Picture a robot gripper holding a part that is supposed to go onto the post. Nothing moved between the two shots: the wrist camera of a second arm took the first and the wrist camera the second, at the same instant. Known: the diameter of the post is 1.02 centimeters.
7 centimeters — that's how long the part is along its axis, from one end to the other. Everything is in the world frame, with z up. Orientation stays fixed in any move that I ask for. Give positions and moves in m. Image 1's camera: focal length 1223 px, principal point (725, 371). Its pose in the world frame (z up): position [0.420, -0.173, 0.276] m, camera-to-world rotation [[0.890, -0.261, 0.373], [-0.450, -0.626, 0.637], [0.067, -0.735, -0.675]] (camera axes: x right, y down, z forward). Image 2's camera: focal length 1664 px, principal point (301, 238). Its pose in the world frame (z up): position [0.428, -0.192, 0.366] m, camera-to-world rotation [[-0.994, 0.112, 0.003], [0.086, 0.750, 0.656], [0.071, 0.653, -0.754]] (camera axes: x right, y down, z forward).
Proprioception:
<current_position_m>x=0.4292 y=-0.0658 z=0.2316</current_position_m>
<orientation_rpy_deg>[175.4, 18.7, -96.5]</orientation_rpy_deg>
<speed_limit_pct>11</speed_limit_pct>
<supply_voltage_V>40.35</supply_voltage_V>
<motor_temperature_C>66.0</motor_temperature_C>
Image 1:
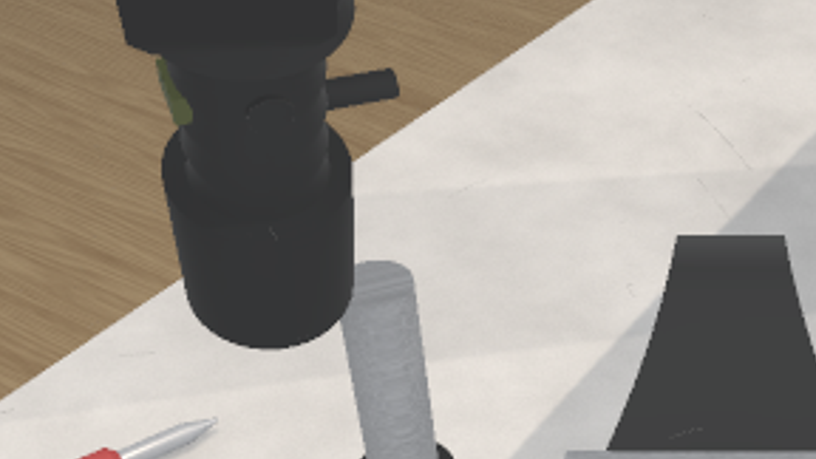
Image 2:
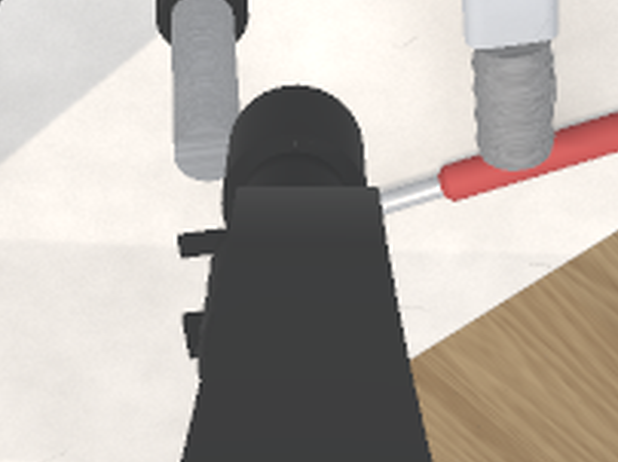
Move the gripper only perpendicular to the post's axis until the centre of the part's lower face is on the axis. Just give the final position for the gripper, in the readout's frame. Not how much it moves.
x=0.4420 y=-0.0605 z=0.2316
